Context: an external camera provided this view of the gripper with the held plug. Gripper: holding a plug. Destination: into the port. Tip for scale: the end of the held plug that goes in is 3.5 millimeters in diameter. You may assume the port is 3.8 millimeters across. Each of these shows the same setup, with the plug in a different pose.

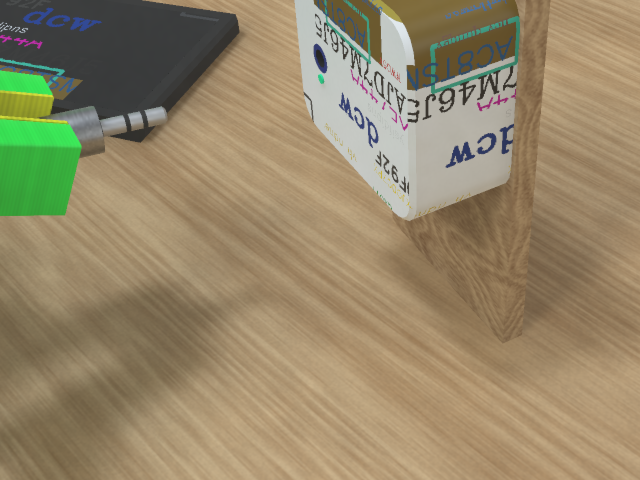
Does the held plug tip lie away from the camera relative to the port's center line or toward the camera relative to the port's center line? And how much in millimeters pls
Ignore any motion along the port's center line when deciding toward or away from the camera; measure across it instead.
15.7 mm away
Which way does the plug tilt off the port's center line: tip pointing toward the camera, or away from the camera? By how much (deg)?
1° toward
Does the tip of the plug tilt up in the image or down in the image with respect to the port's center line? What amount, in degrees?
6° down
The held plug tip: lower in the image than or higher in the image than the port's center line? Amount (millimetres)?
0.9 mm lower
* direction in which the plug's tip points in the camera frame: [0.92, -0.25, 0.29]

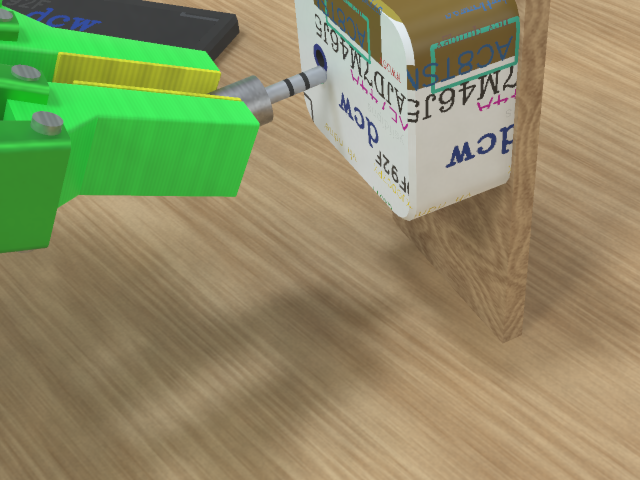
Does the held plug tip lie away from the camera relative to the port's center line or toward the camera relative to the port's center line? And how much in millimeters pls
2.2 mm toward
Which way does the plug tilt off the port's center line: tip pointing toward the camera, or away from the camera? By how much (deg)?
1° away
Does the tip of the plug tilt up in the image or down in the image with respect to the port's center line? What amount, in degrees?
4° up
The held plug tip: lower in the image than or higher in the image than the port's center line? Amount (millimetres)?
2.9 mm lower
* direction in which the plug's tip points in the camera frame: [0.87, -0.40, 0.29]
